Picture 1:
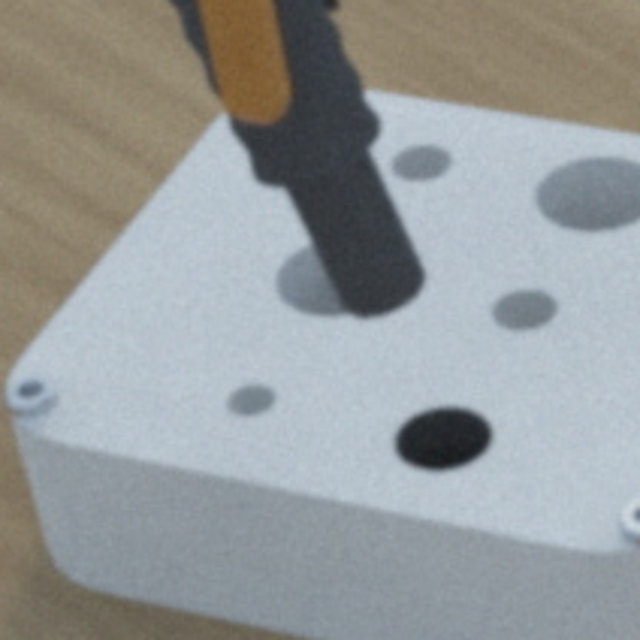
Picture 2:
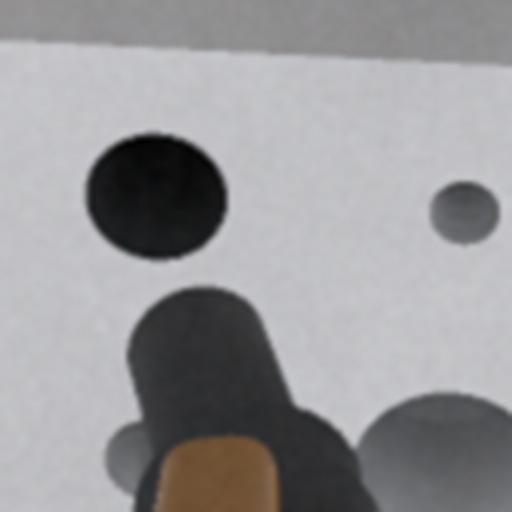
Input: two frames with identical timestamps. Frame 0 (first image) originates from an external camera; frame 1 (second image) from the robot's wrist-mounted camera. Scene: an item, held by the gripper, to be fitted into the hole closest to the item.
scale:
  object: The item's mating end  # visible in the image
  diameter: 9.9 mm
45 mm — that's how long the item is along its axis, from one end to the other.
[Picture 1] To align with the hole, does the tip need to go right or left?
right

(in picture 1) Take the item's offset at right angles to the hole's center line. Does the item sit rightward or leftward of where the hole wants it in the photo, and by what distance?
Leftward, 4 mm

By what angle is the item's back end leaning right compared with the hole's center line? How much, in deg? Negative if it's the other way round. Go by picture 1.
-14

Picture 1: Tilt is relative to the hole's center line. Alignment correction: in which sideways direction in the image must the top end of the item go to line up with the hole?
Right

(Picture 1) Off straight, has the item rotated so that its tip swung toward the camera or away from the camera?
Toward the camera

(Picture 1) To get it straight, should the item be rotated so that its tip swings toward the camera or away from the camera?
Away from the camera

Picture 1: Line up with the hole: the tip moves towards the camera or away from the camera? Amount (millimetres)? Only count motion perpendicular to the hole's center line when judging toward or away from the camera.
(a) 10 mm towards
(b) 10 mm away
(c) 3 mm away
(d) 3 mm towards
d
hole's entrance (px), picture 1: (443, 438)
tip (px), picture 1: (385, 292)
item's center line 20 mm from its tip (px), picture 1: (314, 141)
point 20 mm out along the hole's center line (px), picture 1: (422, 299)
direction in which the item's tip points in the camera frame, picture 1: [0.29, 0.76, 0.58]
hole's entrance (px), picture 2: (156, 197)
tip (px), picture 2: (195, 345)
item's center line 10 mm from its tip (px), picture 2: (221, 423)
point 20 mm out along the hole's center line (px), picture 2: (123, 335)
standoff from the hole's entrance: 19 mm
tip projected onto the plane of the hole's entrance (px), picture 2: (219, 213)
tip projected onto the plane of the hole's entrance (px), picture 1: (407, 424)

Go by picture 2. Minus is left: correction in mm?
-5 mm
